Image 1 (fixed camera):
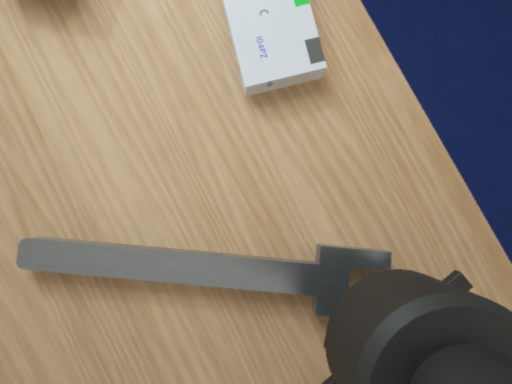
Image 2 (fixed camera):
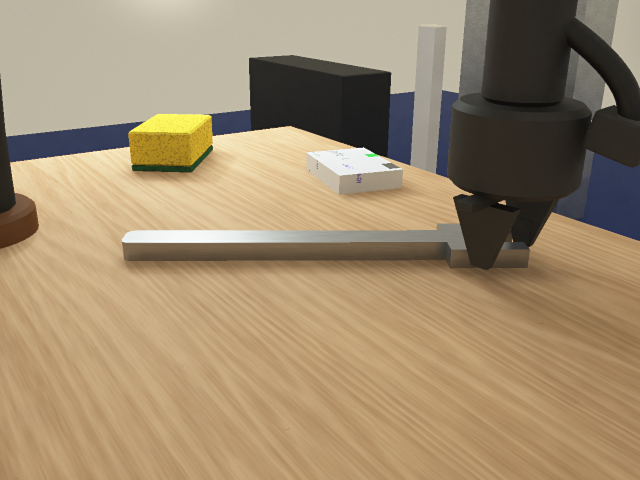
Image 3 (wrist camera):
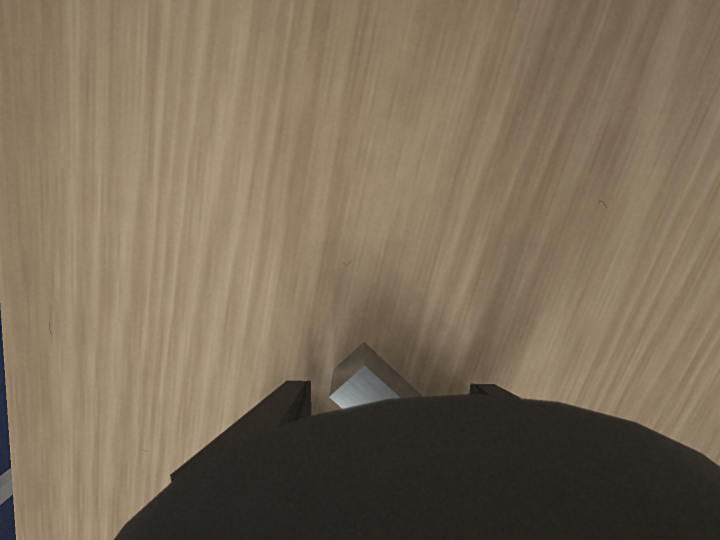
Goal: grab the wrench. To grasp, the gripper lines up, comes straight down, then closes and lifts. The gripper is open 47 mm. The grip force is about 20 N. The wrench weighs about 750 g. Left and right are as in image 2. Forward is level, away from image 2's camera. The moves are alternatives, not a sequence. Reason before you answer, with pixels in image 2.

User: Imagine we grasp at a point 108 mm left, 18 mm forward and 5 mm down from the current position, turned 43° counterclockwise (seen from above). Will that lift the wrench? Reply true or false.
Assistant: Open fingertips: [342, 264] and [342, 238]
Their height above the table: 2 mm
Way in: clear.
The fingers overlap it by 11 mm from their tips.
Width at the pads: 23 mm
Once gripped, the pads press on it head-on.
Weight: about 750 g
Center of mass: [340, 245], 1 mm horizontally from the middle of where it's gripped
The pads can hold that.
Answer: true

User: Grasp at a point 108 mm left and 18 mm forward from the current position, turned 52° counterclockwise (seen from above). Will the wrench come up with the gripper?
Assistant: Open fingertips: [336, 232] and [347, 257]
Their height above the table: 7 mm
Way in: clear.
The fingers overlap it by 6 mm from their tips.
Width at the pads: 23 mm
Once gripped, the pads press on it about 5° from head-on.
Weight: about 750 g
Center of mass: [340, 245], 1 mm horizontally from the middle of where it's gripped
The pads can hold that.
Answer: Yes
